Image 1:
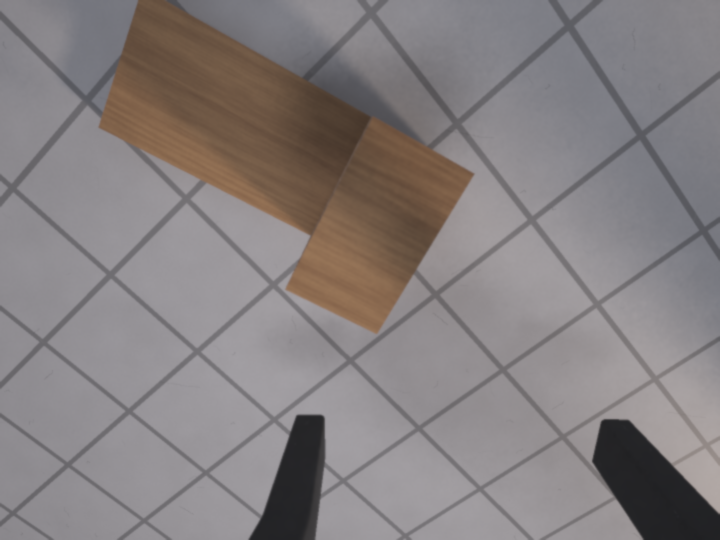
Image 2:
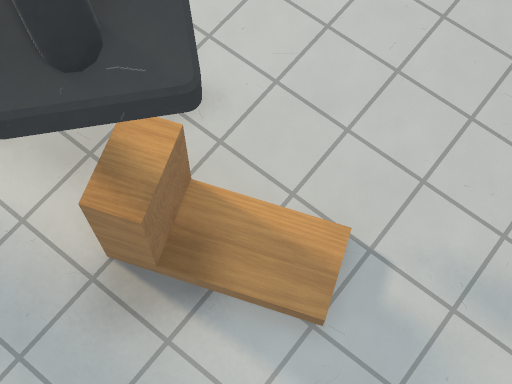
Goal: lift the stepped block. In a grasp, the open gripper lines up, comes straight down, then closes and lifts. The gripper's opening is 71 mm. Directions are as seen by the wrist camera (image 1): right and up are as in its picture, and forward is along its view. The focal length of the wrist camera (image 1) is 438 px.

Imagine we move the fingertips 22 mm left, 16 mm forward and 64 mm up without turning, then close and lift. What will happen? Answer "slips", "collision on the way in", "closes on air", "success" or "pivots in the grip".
success

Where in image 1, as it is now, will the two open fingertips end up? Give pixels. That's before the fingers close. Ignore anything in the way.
(257, 204) and (494, 207)

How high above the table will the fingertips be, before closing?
33 mm
